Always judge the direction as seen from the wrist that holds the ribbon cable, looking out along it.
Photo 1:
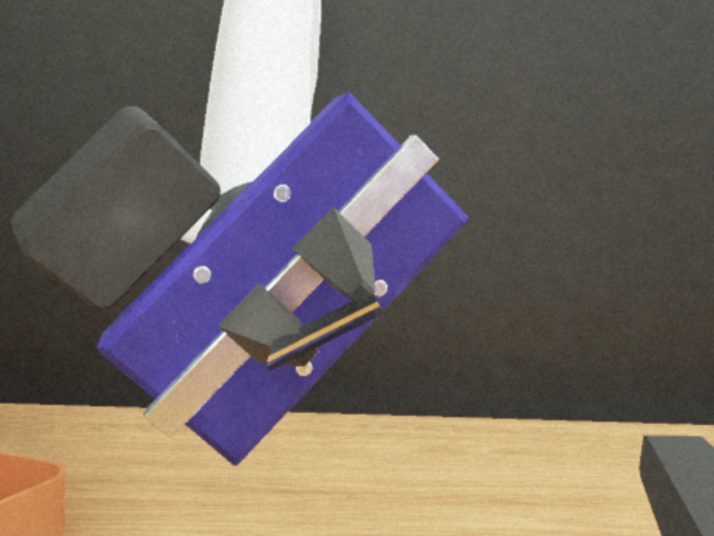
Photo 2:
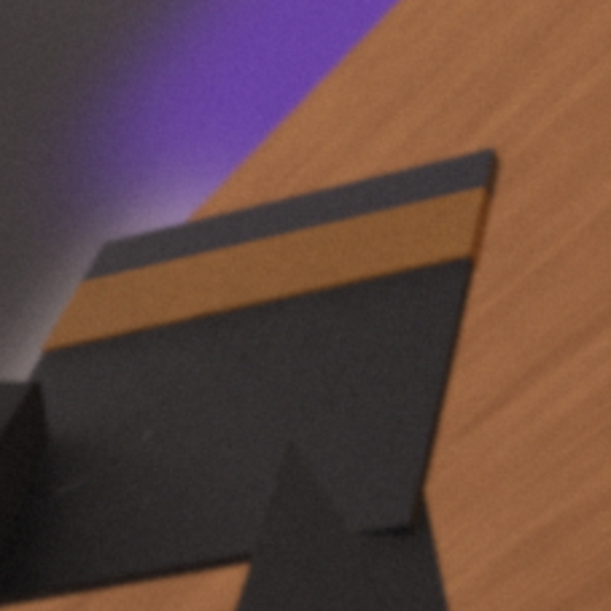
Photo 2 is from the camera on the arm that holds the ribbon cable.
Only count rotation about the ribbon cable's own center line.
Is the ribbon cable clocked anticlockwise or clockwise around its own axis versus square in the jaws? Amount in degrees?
19° anticlockwise
